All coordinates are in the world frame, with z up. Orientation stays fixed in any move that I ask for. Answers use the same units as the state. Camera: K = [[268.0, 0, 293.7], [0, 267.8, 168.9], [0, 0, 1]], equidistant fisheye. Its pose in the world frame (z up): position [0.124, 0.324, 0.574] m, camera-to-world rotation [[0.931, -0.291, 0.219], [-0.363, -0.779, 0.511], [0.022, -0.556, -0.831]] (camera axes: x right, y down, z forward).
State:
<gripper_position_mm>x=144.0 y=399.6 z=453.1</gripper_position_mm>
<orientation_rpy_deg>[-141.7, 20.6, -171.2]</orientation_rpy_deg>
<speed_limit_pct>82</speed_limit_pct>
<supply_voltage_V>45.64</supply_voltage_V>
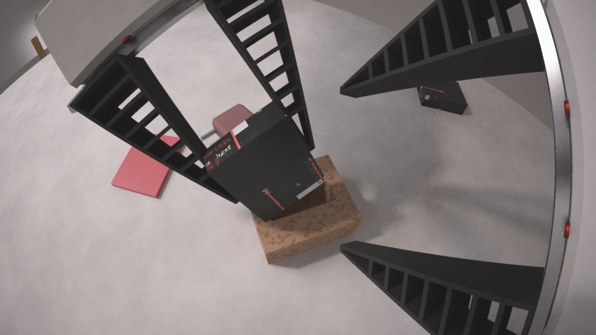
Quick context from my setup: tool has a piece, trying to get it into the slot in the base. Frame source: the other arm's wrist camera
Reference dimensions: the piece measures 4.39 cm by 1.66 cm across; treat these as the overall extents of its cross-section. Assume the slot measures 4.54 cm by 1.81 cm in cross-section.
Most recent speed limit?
82%
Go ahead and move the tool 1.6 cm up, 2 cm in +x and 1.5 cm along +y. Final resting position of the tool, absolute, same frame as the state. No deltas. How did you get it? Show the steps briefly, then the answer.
Now at x=144.0 y=399.6 z=453.1
Move by x=20.0 y=15.0 z=16.0
x: 144.0 + 20.0 = 164.0
y: 399.6 + 15.0 = 414.6
z: 453.1 + 16.0 = 469.1
Final answer: x=164.0 y=414.6 z=469.1
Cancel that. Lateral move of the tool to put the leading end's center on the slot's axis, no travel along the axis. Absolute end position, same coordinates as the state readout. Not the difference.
x=151.2 y=400.8 z=453.1
